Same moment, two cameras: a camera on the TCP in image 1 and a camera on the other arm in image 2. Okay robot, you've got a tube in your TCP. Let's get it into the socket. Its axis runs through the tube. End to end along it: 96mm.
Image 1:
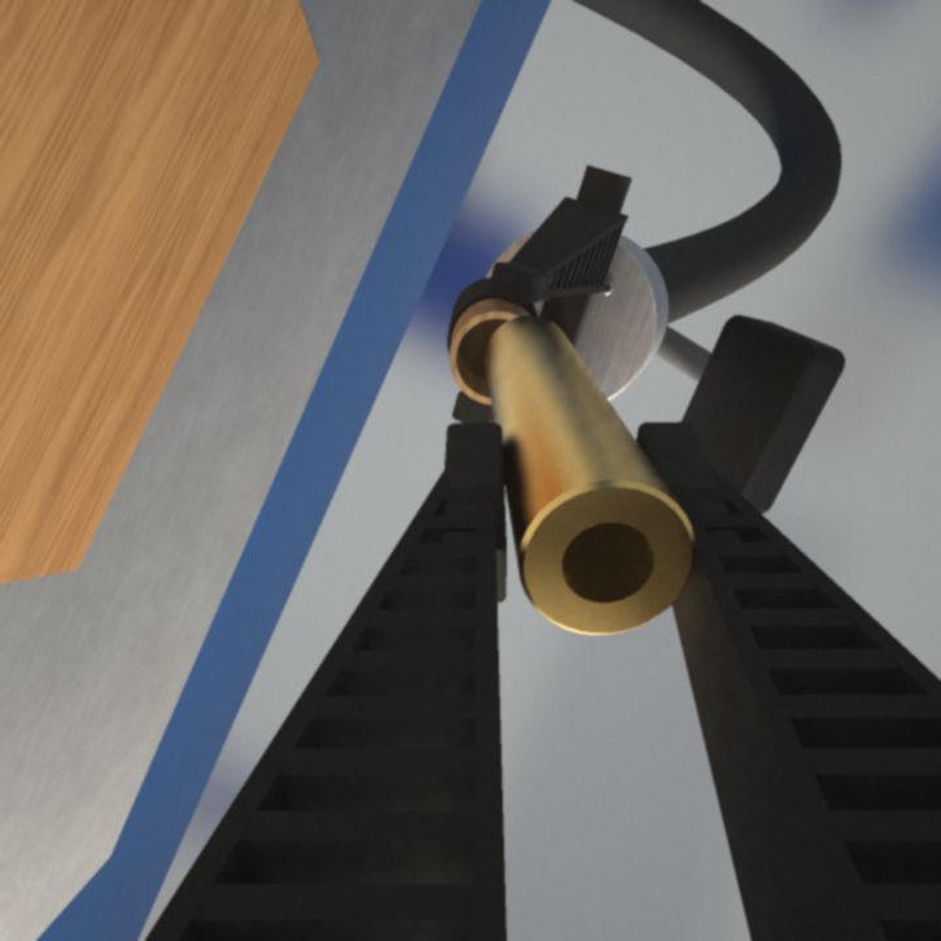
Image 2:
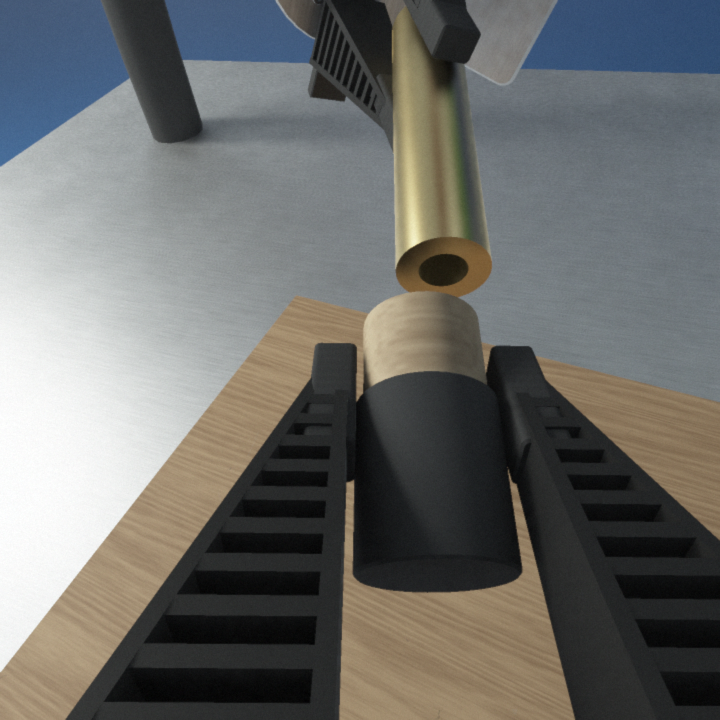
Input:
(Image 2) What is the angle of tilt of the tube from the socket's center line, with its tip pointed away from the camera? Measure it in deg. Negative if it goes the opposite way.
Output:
2
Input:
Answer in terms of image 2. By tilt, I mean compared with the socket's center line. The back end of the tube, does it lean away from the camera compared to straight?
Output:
No
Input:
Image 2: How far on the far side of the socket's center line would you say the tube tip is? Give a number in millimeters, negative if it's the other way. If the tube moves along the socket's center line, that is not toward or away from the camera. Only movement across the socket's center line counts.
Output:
-5.2
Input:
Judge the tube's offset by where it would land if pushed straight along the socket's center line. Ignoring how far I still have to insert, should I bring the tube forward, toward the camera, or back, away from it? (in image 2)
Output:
I should bring it back.
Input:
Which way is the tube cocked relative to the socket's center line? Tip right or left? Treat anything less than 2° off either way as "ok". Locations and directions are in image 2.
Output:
ok
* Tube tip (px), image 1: [527, 358]
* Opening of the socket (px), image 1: [497, 359]
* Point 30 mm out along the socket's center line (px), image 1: [499, 393]
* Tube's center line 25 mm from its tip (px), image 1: [539, 388]
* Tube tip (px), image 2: [443, 270]
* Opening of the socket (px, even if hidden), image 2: [420, 328]
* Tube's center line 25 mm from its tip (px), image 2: [437, 191]
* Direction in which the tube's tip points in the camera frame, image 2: [-0.02, 0.85, -0.52]
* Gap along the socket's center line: 11.3 mm
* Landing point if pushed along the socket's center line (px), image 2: [447, 311]
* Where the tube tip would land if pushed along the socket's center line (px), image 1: [525, 348]
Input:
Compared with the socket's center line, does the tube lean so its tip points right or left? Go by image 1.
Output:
Left
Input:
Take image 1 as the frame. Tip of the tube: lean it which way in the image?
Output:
Right
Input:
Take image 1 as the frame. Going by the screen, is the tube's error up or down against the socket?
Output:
The error is up on the screen.
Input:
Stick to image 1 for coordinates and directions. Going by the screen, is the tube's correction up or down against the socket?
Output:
The correction is down on the screen.
